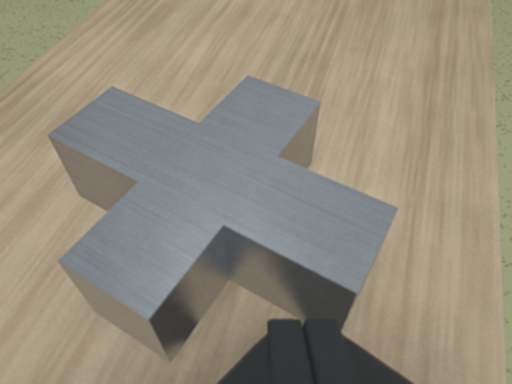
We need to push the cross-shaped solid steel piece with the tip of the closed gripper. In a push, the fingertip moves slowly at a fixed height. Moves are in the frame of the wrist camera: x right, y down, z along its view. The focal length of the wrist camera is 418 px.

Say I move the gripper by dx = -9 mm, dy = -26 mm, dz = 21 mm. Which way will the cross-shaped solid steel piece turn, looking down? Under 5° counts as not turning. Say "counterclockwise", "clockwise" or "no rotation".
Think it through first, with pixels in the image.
The push goes from [301, 348] to [261, 225].
In the image, it goes mostly up.
The center of mass is at [213, 200]. Projected to the push's height, it's at [212, 193].
The push's line passes right of the center of mass.
Pushing up, right of the center of mass, turns it counterclockwise.
Answer: counterclockwise

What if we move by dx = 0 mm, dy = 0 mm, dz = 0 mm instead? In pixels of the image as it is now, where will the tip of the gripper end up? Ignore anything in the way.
[301, 350]
